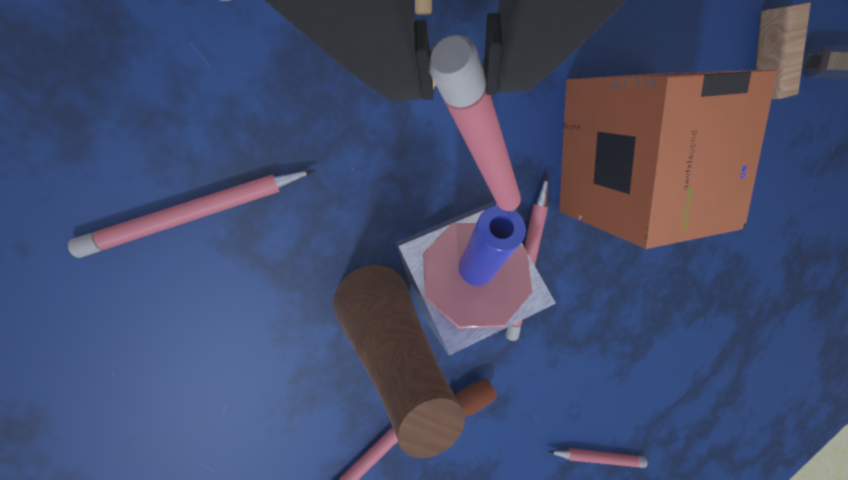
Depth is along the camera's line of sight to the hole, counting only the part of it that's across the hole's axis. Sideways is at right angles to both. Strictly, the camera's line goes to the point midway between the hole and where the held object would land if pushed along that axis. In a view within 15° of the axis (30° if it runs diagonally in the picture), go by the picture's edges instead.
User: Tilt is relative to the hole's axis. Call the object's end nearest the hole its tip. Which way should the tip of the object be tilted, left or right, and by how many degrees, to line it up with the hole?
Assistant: Left, 12 degrees

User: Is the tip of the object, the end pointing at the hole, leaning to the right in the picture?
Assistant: Yes

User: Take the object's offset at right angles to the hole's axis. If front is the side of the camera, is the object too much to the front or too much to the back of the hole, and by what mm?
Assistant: Too much to the back, 8.2 mm.

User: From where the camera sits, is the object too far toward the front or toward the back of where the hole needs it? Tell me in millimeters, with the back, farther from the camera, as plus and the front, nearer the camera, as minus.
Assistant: +8.2 mm

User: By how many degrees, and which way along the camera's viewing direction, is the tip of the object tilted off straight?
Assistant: 18° away from the camera

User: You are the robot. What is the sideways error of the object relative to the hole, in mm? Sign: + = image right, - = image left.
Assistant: +0.9 mm

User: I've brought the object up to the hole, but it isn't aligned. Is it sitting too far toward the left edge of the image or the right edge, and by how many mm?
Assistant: The right edge, 0.9 mm

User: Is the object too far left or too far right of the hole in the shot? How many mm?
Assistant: Right, 0.9 mm
